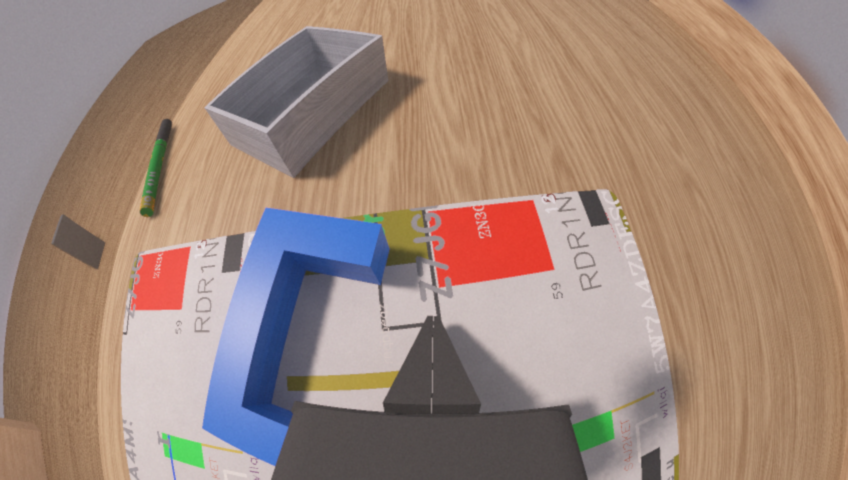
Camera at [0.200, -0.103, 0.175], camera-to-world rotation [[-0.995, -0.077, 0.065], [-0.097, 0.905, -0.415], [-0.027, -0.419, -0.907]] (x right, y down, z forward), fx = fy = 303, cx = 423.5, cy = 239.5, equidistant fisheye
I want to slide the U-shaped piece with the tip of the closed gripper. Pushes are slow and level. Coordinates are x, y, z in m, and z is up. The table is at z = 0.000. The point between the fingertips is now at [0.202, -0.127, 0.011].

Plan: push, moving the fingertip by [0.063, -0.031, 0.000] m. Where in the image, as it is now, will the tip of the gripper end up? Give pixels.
[332, 264]

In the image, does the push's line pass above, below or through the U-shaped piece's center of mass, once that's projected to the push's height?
Above it

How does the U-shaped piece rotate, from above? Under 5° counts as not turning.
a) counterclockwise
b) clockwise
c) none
a

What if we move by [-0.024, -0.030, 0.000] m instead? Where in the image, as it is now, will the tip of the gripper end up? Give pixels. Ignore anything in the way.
[480, 277]

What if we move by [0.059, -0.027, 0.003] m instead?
[336, 269]
